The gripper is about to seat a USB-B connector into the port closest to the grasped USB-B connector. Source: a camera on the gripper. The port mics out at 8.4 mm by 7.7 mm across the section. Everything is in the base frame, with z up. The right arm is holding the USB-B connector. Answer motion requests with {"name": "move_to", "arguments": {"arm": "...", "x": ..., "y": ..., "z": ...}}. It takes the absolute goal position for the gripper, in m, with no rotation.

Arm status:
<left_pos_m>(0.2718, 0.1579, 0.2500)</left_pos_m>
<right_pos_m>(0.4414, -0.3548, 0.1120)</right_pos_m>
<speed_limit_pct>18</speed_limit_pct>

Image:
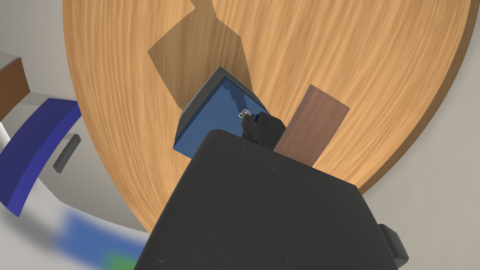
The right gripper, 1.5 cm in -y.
{"name": "move_to", "arguments": {"arm": "right", "x": 0.4414, "y": -0.3698, "z": 0.1120}}
